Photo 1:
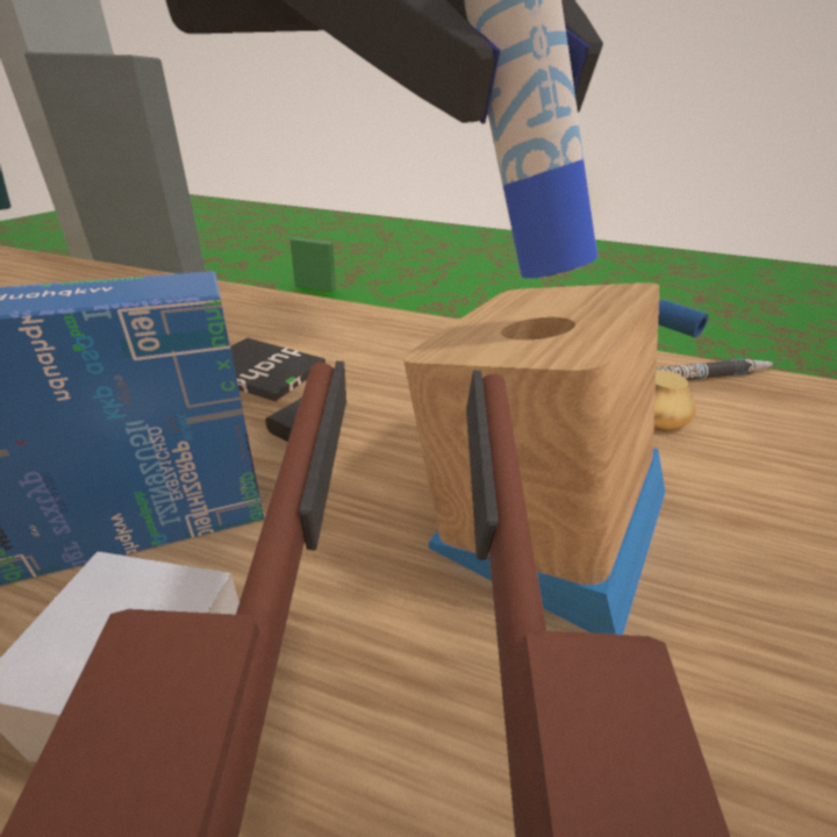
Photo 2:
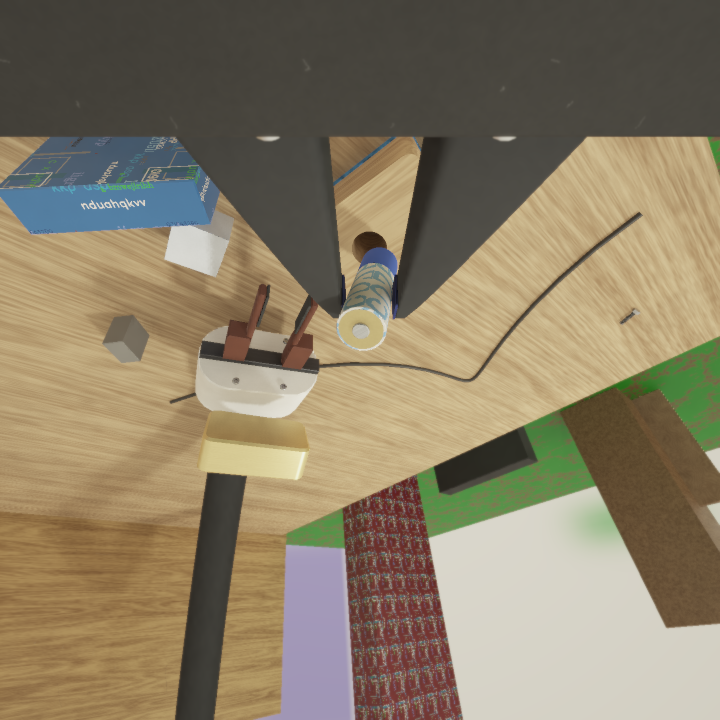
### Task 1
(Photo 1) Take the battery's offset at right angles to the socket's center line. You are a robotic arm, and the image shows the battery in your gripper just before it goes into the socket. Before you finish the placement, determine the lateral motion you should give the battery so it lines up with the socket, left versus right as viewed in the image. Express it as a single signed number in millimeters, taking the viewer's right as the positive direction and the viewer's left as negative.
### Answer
-6 mm
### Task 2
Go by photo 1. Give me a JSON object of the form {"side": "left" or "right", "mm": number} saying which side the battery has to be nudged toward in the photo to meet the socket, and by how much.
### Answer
{"side": "left", "mm": 6}
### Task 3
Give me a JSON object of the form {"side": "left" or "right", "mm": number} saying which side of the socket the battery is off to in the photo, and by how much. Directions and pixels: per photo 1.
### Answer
{"side": "right", "mm": 6}
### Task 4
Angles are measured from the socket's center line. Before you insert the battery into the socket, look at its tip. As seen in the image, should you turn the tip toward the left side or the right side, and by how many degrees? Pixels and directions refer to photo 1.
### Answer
The left side, 7 degrees
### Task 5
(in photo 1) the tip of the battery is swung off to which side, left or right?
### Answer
right
